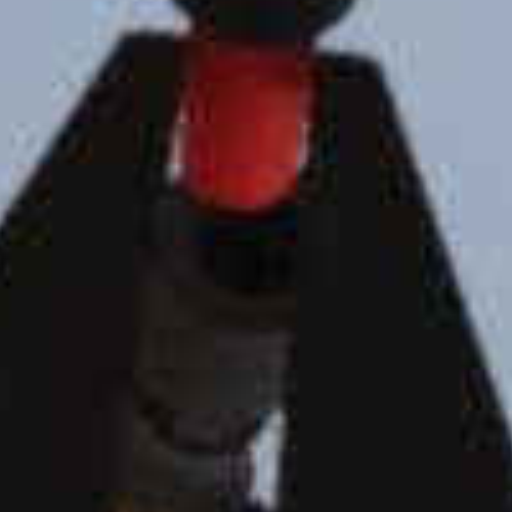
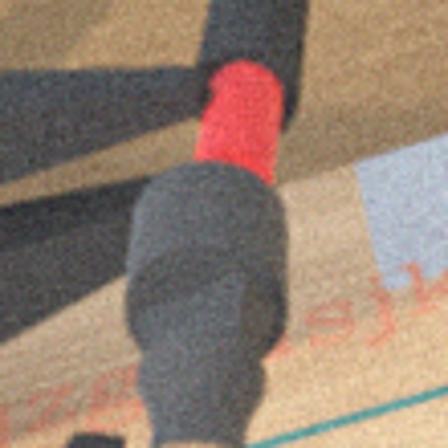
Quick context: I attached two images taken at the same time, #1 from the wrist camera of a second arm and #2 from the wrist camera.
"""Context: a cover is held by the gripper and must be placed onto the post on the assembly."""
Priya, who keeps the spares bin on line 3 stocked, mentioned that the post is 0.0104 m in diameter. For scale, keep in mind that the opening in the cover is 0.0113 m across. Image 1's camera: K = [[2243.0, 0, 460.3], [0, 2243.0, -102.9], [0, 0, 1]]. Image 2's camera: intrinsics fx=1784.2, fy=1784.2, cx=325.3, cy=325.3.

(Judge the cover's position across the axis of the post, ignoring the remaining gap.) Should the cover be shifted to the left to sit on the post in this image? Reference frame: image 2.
No
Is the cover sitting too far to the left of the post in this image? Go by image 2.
Yes
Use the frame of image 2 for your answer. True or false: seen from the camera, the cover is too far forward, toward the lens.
True
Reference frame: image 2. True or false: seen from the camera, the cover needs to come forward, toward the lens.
False
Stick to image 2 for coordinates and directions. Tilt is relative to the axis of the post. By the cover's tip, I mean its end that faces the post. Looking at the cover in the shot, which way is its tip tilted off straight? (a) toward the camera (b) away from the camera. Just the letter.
a
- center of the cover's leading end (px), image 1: (252, 239)
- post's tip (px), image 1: (239, 156)
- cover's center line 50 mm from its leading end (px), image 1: (182, 467)
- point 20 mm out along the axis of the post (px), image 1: (225, 272)
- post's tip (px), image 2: (230, 186)
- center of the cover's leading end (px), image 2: (211, 223)
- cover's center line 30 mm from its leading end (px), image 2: (202, 374)
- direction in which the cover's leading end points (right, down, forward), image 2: [-0.02, -0.60, 0.80]
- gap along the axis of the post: 12.7 mm
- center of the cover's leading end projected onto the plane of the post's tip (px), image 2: (219, 175)
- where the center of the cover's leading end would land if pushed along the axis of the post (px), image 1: (262, 164)
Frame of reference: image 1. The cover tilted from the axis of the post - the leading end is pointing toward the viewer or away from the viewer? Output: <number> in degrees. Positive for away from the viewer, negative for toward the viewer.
-1
